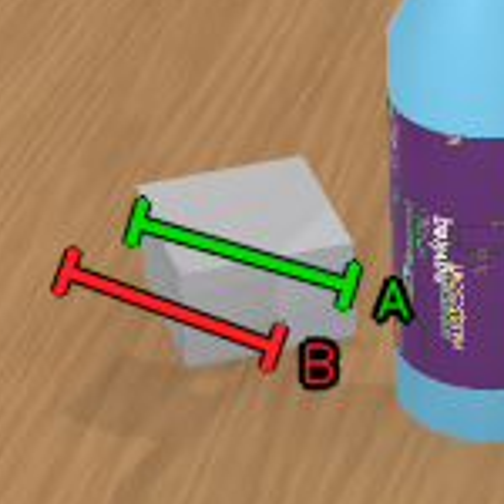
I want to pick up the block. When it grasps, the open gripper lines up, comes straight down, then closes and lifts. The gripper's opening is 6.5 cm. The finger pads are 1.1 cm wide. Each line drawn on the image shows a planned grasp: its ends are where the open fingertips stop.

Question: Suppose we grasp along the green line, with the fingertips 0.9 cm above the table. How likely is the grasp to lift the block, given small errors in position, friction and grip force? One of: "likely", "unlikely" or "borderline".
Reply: unlikely
